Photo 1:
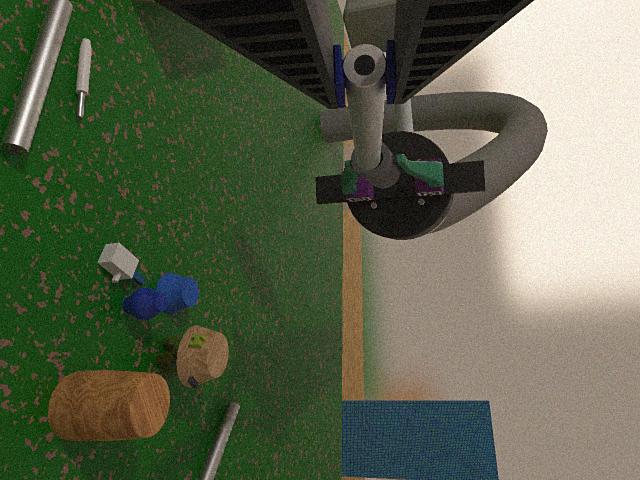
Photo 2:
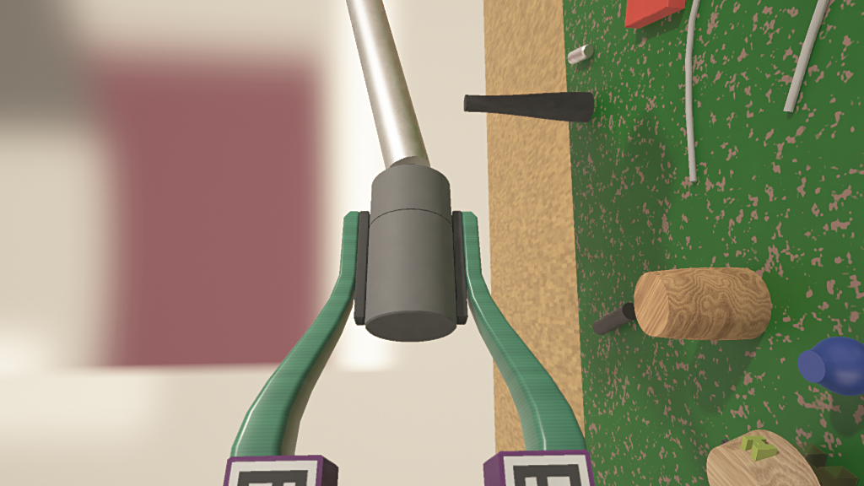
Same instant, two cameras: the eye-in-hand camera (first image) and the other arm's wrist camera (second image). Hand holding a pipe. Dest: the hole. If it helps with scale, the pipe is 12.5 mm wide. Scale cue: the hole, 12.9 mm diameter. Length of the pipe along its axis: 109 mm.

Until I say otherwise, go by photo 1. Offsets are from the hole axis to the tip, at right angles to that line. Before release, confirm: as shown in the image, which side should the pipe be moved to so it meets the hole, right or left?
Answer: Left
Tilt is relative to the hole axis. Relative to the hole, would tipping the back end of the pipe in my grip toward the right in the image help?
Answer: No
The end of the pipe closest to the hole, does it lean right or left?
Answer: It leans left.
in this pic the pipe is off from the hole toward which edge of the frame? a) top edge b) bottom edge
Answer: b
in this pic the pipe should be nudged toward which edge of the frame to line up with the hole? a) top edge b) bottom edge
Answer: a
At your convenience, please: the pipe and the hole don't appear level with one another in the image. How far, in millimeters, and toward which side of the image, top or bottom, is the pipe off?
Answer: Toward the bottom, 1.9 mm
